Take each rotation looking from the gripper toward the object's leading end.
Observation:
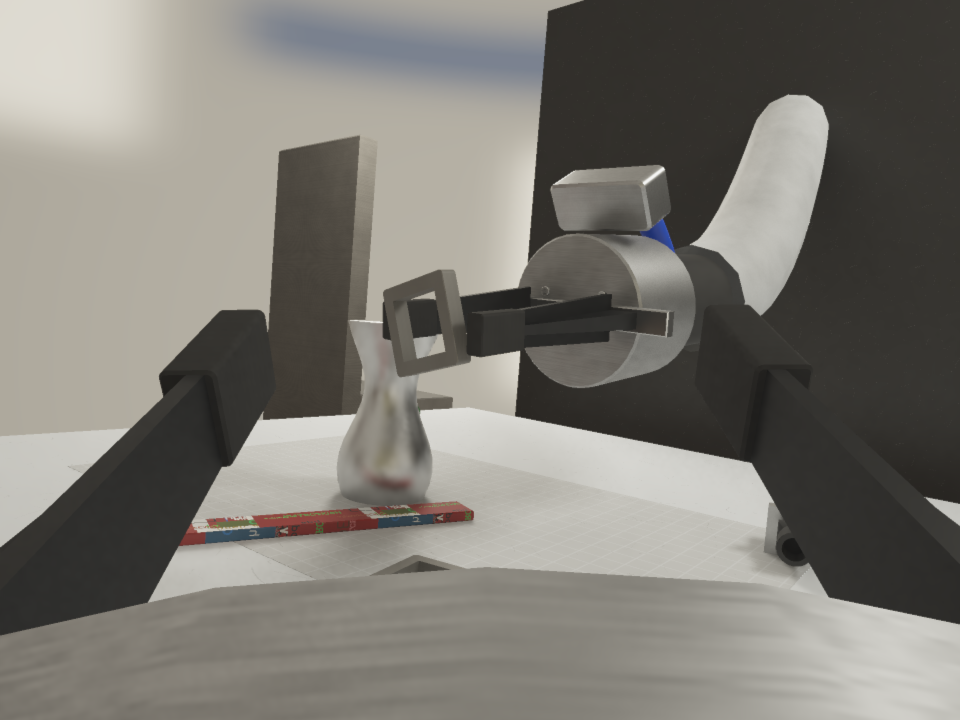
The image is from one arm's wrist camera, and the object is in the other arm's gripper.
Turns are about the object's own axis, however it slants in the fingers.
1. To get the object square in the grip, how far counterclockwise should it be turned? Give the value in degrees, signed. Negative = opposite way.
17
